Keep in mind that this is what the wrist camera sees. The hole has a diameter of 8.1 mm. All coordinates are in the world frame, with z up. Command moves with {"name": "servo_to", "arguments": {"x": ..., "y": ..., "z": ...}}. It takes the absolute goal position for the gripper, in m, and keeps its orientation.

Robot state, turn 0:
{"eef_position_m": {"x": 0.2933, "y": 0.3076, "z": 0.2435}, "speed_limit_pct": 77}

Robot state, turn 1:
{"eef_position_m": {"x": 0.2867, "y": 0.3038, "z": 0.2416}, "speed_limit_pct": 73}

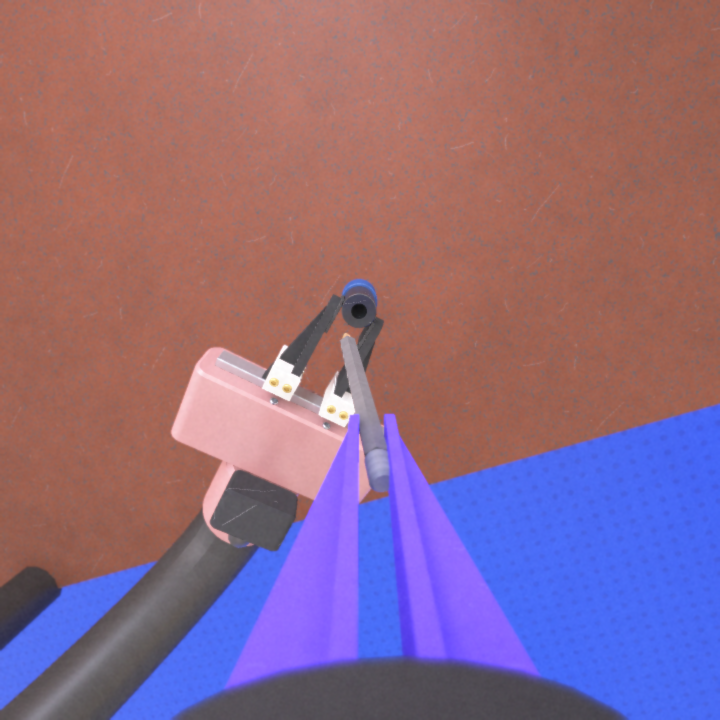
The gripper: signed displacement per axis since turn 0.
{"x": -0.0066, "y": -0.0038, "z": -0.0019}
